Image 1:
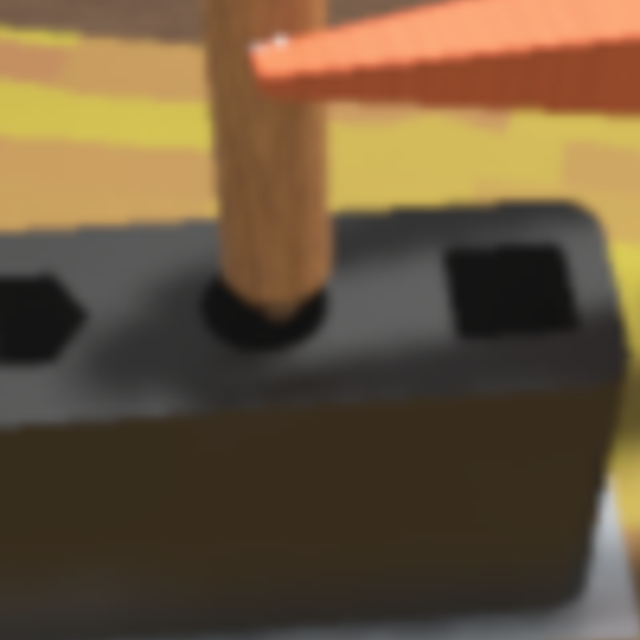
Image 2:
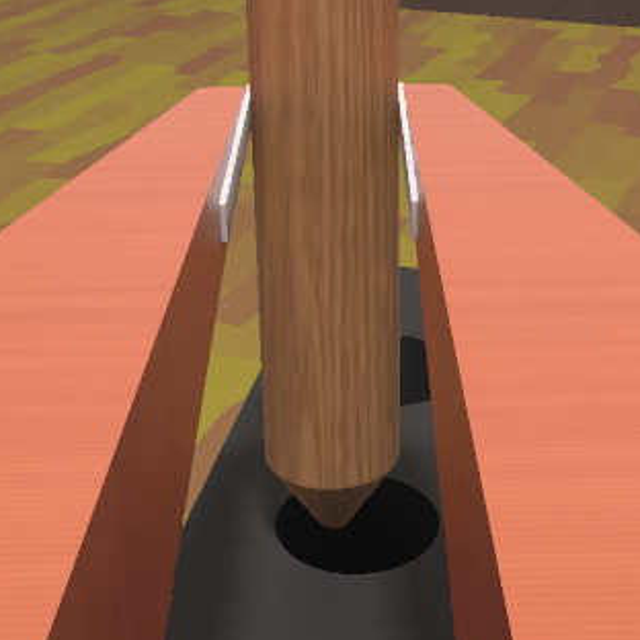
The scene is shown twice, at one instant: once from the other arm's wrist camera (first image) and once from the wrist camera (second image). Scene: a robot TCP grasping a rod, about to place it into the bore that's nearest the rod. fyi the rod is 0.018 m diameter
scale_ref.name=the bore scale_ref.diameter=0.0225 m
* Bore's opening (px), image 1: (265, 304)
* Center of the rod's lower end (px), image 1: (278, 309)
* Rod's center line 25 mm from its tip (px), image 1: (272, 195)
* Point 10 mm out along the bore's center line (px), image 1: (262, 261)
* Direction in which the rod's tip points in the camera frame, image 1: [0.01, 0.54, 0.84]
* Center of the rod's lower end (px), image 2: (333, 519)
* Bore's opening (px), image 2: (357, 521)
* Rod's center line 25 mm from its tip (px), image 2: (330, 354)
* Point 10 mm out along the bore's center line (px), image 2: (356, 457)
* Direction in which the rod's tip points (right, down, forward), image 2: [0.01, 0.95, 0.31]
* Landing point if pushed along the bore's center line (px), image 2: (334, 529)
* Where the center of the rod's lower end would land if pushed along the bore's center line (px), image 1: (278, 315)
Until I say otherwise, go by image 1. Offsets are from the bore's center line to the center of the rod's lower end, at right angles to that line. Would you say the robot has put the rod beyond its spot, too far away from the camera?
No
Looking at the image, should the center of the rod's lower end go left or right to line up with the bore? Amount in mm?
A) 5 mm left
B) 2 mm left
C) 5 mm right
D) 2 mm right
B
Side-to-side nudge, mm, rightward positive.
-2 mm
